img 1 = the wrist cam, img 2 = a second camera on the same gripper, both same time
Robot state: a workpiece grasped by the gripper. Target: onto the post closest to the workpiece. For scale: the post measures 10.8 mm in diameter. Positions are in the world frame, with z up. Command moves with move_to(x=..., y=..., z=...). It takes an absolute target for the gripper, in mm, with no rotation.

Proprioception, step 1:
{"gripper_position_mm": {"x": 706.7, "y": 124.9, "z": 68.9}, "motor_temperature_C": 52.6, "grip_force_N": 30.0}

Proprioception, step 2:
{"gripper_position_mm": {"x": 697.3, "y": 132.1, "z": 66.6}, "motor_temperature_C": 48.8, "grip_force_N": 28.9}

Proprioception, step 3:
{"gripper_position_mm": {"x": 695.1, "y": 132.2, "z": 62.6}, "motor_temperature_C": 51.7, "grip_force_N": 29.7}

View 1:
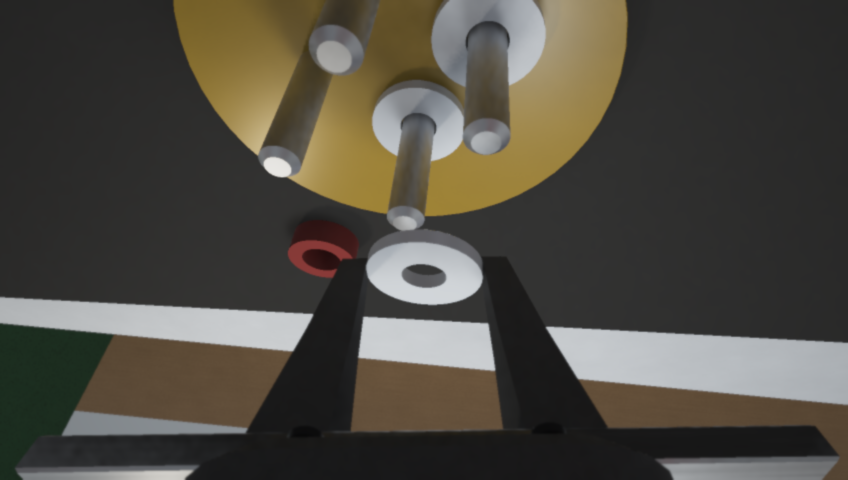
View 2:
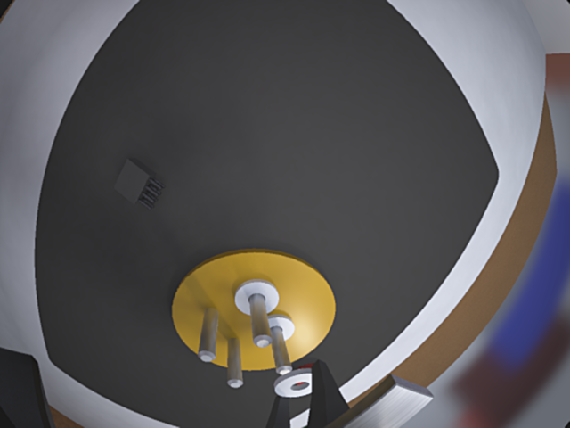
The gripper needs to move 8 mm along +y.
move_to(x=695.1, y=140.2, z=62.6)

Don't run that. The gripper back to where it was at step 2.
move_to(x=697.3, y=132.1, z=66.6)

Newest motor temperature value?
51.7 C
